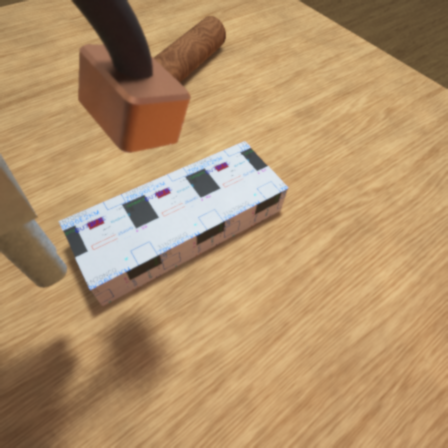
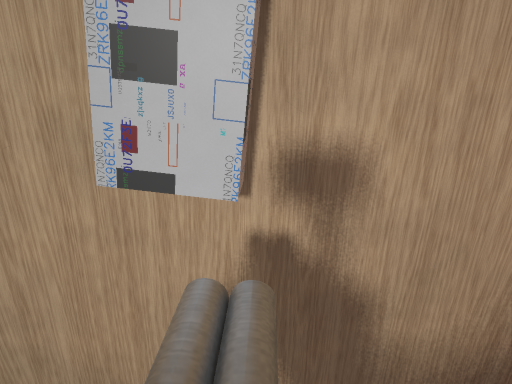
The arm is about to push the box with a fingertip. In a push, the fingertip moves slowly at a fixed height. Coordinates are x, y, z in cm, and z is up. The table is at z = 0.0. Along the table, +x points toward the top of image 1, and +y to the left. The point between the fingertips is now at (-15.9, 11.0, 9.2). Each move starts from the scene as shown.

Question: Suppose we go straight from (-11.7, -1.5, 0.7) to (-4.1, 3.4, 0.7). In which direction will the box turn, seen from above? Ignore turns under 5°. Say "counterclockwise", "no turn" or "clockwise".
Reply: counterclockwise

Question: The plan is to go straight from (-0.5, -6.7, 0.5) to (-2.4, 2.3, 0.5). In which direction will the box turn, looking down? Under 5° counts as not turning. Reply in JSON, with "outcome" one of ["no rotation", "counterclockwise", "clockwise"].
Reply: {"outcome": "counterclockwise"}

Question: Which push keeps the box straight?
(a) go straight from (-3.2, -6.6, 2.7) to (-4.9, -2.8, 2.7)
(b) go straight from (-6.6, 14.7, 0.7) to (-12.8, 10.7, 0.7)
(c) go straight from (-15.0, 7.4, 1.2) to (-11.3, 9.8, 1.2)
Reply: (a)
